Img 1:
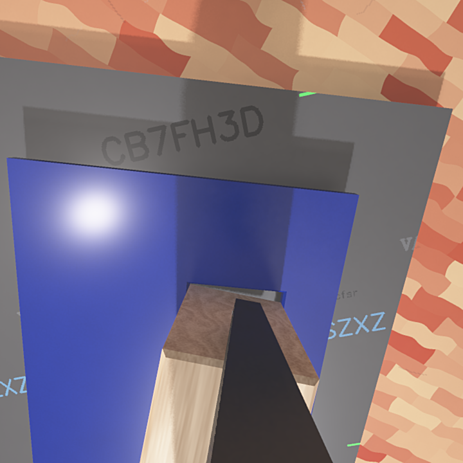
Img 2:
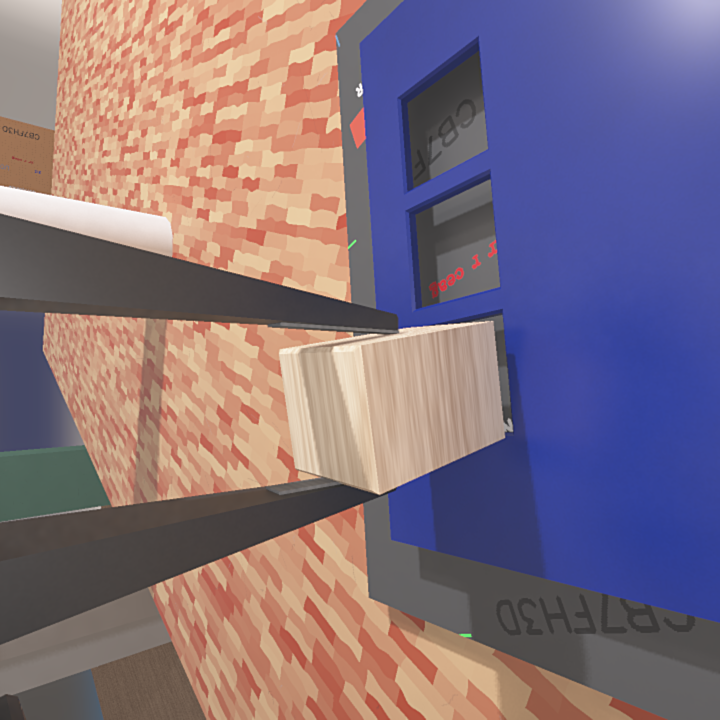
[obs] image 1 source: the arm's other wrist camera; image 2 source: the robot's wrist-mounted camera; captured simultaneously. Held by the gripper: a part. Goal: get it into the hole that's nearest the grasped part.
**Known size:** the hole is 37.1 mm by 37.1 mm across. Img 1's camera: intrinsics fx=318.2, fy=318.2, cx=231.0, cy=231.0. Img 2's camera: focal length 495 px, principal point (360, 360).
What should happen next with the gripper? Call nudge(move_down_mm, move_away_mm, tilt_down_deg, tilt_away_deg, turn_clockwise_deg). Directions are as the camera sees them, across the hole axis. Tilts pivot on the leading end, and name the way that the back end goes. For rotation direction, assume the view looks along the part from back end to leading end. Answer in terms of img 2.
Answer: nudge(-0.4, 2.3, -10, 1, -6)

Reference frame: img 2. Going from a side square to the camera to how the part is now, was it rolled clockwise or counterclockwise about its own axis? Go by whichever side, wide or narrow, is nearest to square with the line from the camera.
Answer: clockwise
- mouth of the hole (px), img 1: (231, 330)
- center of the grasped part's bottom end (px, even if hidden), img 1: (226, 335)
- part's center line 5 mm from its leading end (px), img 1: (226, 341)
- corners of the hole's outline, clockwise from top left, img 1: (189, 284), (283, 293), (270, 372), (183, 364)
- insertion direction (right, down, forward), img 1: [0.00, -0.27, 0.96]
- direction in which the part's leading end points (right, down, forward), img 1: [-0.01, -0.11, 0.99]
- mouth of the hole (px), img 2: (458, 377)
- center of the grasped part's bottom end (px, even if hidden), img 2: (454, 378)
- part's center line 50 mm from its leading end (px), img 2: (334, 412)
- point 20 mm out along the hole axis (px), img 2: (416, 377)
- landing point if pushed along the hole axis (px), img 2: (464, 378)
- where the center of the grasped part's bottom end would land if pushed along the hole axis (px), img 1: (226, 328)
